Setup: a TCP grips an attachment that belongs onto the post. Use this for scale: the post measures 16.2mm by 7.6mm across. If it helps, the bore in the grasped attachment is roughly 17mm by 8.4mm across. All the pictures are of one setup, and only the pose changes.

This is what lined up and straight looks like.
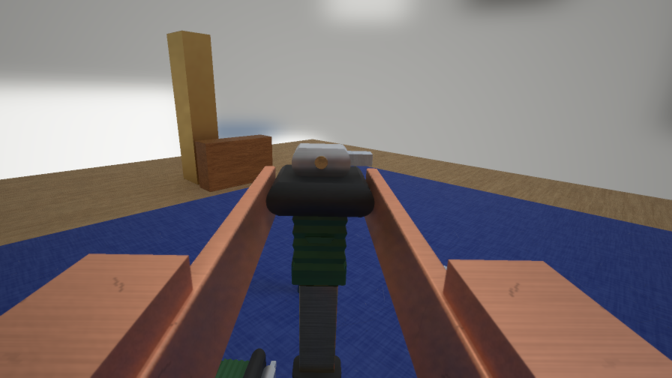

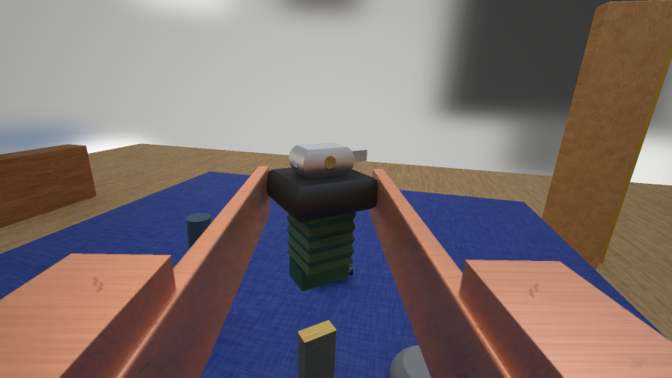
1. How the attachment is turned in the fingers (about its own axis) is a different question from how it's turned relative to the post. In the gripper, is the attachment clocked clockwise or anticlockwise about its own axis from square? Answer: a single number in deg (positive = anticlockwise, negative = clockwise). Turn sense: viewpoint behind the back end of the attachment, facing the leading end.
28
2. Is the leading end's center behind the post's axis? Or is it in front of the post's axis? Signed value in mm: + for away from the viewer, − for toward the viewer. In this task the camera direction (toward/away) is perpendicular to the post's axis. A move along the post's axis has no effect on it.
0
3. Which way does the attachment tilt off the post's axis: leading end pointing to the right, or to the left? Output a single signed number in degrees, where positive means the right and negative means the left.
0
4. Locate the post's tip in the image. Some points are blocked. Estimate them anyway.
(317, 330)
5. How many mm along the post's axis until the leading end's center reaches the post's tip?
28 mm

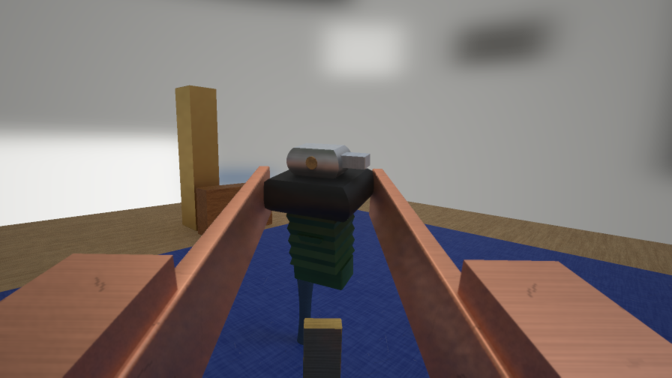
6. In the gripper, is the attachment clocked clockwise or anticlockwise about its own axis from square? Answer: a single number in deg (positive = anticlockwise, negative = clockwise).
-26
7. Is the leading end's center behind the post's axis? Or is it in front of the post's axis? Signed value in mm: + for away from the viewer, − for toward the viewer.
3
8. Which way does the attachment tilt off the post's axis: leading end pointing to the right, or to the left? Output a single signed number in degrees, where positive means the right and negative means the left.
3
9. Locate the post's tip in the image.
(322, 323)
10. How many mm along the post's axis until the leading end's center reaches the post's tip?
20 mm
